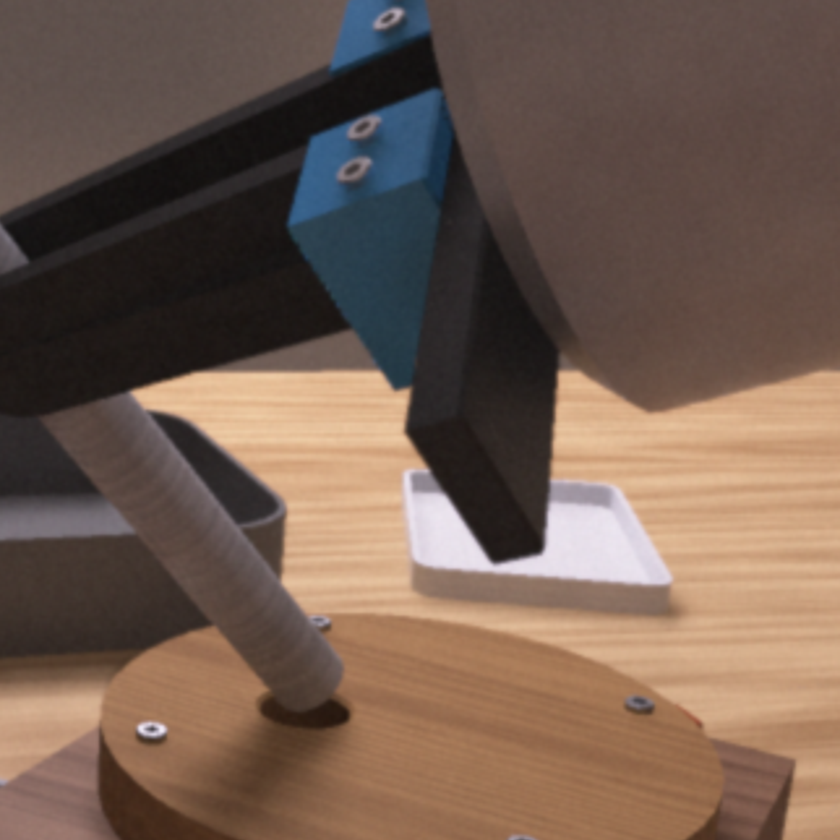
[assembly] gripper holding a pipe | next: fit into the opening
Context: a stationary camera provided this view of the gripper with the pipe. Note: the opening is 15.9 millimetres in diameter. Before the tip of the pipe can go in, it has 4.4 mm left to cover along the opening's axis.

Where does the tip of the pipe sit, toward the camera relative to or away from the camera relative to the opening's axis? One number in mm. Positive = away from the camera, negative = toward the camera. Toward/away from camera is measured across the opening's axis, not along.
1.7

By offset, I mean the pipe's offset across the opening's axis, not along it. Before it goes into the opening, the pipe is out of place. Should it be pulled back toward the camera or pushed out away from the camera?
Pulled back

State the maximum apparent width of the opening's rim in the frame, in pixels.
92 px

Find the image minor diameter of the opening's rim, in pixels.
37 px

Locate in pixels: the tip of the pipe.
x=310, y=680

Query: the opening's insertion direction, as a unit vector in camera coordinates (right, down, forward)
[-0.05, 0.96, 0.28]

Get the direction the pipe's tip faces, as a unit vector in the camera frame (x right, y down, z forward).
[0.52, 0.66, 0.55]

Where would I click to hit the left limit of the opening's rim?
x=259, y=703

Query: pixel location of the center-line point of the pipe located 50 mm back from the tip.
x=158, y=493

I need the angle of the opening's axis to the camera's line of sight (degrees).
66°

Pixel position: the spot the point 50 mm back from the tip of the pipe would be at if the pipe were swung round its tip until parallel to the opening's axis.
x=331, y=400

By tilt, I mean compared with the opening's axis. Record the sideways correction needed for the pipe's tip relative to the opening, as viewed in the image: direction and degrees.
Left, 31°

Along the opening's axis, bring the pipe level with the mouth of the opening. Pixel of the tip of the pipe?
x=308, y=703

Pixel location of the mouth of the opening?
x=305, y=707

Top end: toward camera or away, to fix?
away

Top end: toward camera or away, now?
toward
